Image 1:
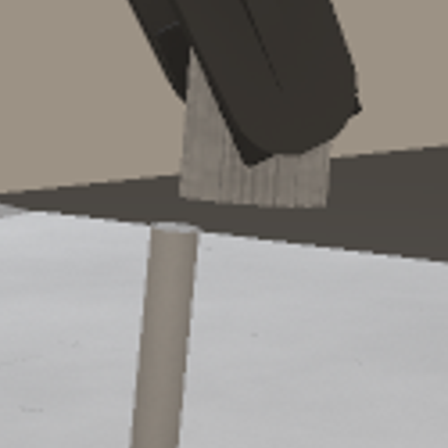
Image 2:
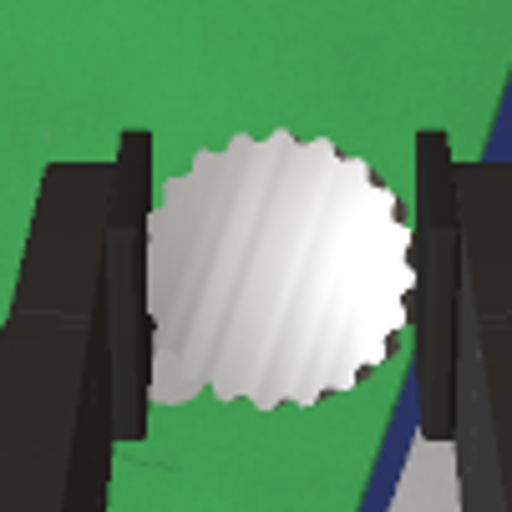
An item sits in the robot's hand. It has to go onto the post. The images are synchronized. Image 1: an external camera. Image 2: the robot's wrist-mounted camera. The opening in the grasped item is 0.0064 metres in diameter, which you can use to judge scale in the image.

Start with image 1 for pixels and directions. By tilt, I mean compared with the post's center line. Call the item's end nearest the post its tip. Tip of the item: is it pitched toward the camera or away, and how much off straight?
Toward, 5°

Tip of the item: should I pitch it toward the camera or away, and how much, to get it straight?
Away, 5°

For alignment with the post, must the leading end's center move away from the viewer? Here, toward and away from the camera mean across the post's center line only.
yes
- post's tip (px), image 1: (175,227)
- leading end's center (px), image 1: (252,199)
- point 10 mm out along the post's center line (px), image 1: (182,149)
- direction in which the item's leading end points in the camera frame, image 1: [-0.08, 1.00, -0.01]
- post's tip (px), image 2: (169,363)
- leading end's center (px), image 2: (300,273)
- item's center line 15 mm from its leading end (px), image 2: (280,270)
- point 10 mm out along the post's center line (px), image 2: (163,368)
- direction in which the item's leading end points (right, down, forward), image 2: [0.09, 0.20, 0.97]
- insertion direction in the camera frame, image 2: [0.00, 0.20, 0.98]
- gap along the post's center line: 0.56 cm
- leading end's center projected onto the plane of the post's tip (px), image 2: (300,273)
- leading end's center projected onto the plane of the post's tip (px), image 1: (248,244)

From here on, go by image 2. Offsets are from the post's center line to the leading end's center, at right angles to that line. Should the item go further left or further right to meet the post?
left

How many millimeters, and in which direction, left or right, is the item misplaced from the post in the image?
9.7 mm, right
